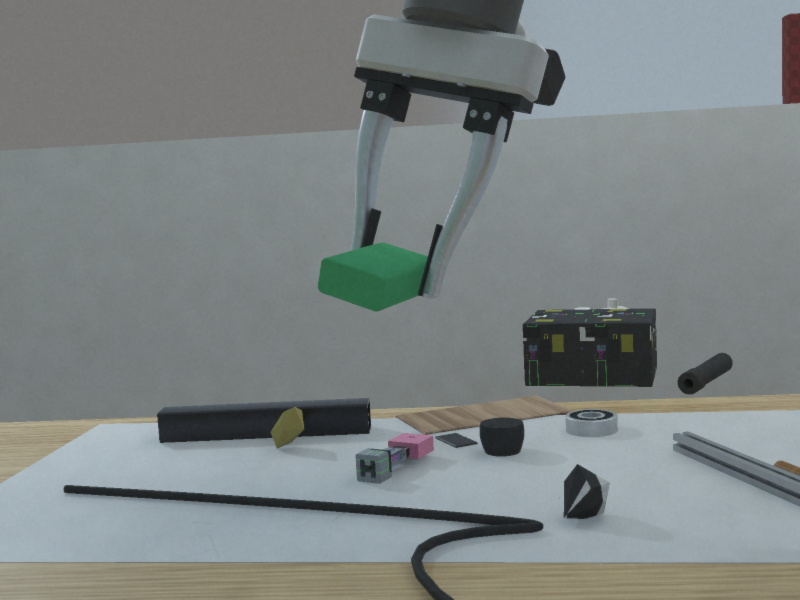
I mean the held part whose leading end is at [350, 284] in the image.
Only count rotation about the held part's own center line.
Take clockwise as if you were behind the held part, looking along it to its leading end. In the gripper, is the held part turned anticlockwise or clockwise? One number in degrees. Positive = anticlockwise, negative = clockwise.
3
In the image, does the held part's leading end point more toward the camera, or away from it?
toward
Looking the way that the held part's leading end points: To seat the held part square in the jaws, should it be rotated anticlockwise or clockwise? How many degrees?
clockwise, 3°
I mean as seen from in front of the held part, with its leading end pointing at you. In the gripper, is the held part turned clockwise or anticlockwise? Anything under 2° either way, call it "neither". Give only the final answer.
clockwise
